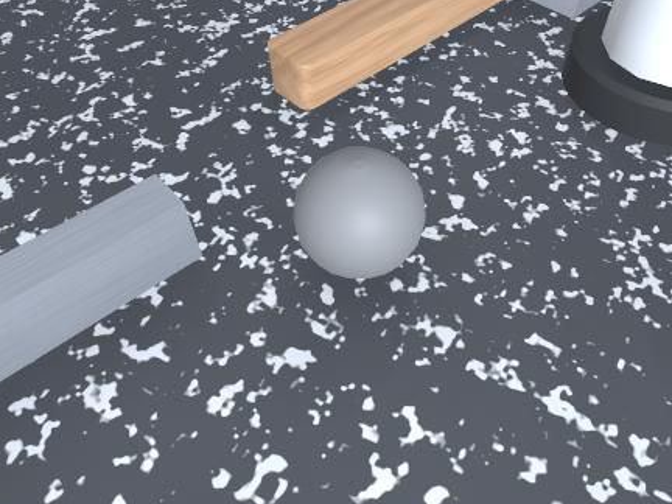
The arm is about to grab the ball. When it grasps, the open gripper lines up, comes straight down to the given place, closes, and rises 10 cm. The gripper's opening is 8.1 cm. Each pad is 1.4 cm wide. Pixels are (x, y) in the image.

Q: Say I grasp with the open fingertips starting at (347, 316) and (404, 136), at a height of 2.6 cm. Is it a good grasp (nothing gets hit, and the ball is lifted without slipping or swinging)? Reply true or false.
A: true
